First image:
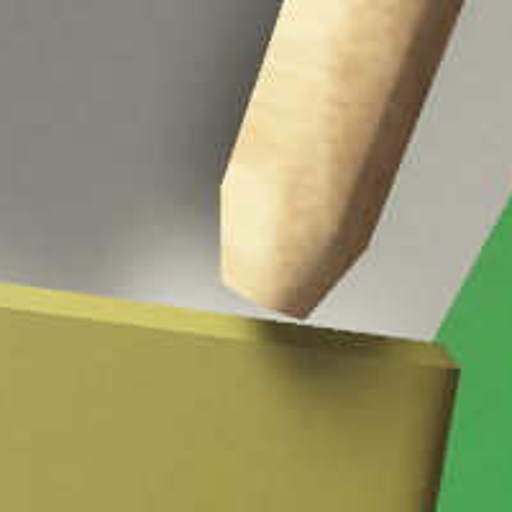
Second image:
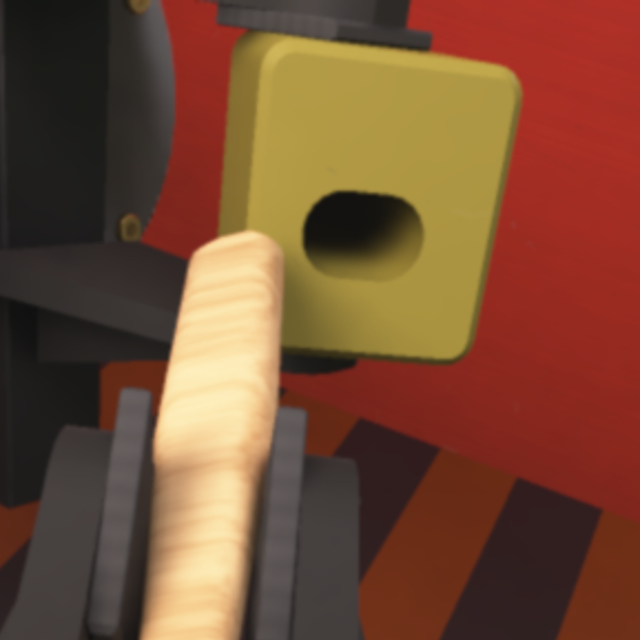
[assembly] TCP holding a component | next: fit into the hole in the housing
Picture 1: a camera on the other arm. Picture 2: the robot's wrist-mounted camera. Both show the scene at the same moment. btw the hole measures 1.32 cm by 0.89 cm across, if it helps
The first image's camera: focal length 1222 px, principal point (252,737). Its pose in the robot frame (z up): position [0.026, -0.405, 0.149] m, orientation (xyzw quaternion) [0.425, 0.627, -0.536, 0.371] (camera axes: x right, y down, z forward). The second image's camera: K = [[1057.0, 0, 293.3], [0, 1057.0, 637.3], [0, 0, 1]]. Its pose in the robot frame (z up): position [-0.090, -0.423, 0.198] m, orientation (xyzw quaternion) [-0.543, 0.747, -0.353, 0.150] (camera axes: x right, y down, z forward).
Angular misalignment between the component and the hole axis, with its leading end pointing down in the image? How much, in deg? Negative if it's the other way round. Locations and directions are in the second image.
-12
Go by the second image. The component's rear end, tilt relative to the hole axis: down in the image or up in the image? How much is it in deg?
12 deg down
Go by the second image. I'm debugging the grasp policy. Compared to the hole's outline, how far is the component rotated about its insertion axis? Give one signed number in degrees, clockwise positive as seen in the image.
-21°
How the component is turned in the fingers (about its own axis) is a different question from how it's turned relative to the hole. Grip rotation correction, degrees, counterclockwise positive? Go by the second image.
-21°
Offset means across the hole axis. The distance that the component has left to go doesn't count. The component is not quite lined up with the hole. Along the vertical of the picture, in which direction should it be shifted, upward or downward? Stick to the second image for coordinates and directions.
Upward
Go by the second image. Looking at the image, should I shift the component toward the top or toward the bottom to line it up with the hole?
Shift it toward the top of the image.
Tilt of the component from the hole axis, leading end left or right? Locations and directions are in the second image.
Right
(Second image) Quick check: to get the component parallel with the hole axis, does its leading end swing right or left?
Left
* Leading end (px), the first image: (262,300)
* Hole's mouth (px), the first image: (209,312)
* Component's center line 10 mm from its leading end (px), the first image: (342,79)
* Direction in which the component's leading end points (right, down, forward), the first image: [-0.36, 0.85, 0.40]
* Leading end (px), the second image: (238,250)
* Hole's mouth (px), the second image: (363,237)
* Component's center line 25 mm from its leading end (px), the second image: (223,372)
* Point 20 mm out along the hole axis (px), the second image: (404,280)
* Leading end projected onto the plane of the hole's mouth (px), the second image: (238,248)
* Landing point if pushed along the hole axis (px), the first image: (260,318)
